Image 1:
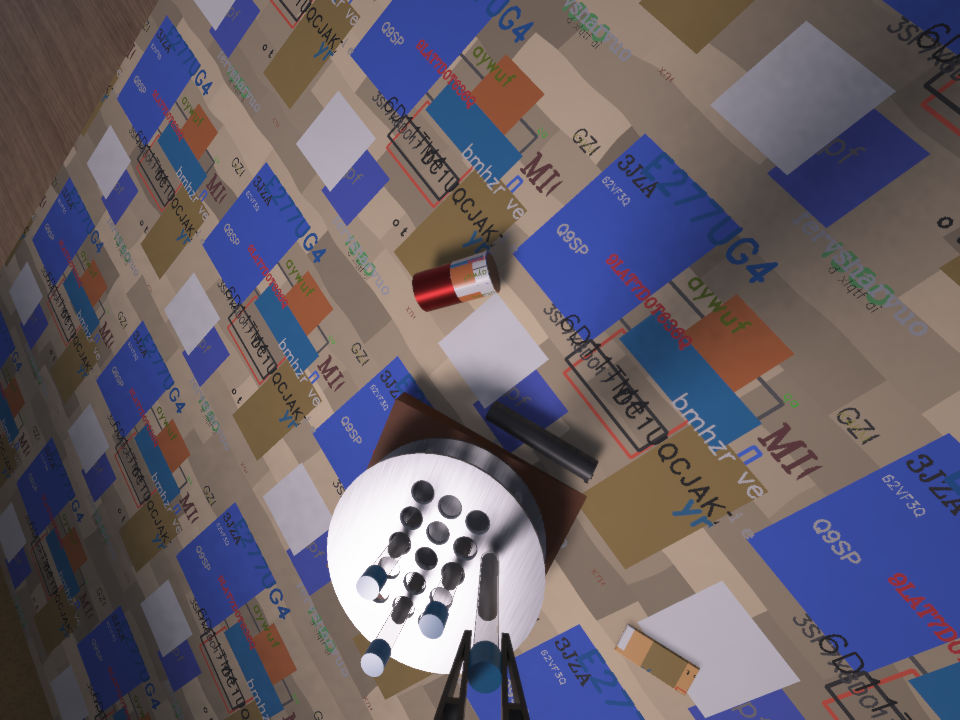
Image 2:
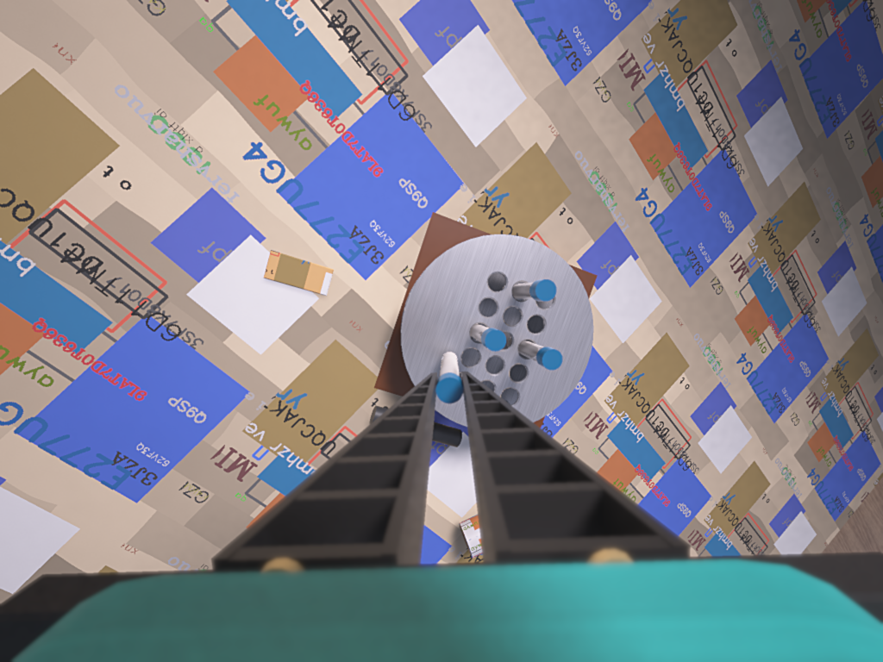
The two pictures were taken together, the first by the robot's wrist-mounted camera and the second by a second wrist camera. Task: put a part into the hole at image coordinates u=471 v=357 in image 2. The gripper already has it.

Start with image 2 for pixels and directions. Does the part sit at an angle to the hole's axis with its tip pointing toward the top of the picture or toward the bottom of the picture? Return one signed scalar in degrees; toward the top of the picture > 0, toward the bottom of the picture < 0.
1
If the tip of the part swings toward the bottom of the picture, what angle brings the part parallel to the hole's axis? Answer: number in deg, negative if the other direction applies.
1
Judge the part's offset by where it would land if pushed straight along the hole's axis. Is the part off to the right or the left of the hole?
It's off to the left.
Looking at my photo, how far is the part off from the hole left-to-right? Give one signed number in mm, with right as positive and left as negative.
-14.6 mm
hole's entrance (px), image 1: (465, 548)
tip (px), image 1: (489, 558)
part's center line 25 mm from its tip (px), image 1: (488, 592)
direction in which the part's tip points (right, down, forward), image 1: [0.06, -0.07, 1.00]
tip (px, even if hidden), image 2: (449, 359)
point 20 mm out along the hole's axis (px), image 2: (477, 364)
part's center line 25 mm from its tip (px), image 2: (449, 368)
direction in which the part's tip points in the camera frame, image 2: [0.02, -0.12, 0.99]
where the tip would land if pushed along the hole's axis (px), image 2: (448, 358)
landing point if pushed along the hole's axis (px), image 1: (491, 553)
